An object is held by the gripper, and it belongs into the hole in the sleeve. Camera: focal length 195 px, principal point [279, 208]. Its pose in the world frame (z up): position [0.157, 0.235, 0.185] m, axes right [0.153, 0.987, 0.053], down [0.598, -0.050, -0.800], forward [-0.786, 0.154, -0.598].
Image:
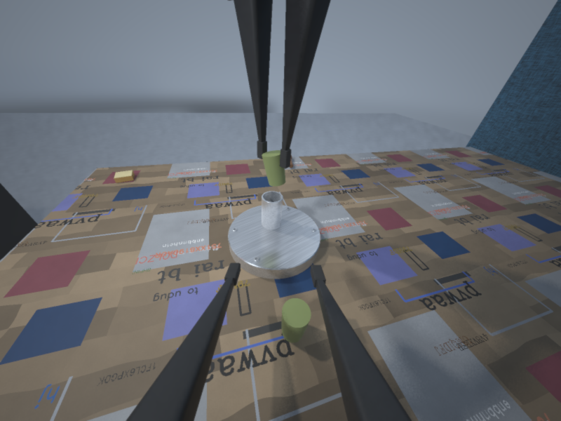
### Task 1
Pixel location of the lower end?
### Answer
[277, 182]
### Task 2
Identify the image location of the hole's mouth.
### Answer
[272, 196]
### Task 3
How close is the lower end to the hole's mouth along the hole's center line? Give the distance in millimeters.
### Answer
19.0 mm
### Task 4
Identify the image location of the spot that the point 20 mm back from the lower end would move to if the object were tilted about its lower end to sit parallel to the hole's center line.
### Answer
[278, 166]
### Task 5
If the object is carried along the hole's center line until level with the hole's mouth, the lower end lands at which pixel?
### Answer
[276, 196]
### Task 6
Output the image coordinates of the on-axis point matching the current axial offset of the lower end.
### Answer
[272, 182]
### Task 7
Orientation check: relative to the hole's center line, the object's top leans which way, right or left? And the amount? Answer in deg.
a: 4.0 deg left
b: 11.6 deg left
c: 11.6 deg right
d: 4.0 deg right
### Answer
b
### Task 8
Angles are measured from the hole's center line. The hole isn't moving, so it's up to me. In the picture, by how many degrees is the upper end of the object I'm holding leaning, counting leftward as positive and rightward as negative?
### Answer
11.6°
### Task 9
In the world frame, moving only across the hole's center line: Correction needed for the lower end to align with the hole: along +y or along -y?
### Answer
-y
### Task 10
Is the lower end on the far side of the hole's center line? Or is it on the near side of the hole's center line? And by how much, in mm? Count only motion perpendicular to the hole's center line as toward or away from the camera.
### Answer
0.4 mm to the near side
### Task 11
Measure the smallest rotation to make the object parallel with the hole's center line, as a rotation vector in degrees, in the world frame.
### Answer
[-11, 7, 0]
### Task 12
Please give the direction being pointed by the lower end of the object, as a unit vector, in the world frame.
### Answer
[0.12, 0.18, -0.98]
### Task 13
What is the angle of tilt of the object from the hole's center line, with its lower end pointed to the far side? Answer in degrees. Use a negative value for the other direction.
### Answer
-5.5
